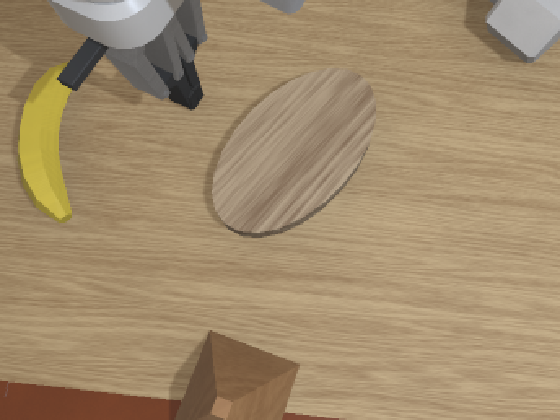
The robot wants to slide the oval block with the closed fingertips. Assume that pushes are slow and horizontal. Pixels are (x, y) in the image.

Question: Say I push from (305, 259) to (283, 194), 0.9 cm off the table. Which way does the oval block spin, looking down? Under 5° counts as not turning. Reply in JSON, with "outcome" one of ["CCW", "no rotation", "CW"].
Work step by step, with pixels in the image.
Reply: In the image, it goes mostly up.
The center of mass is at (296, 149).
The push's line passes left of the center of mass.
Pushing up, left of the center of mass, turns it clockwise.
Answer: {"outcome": "CW"}
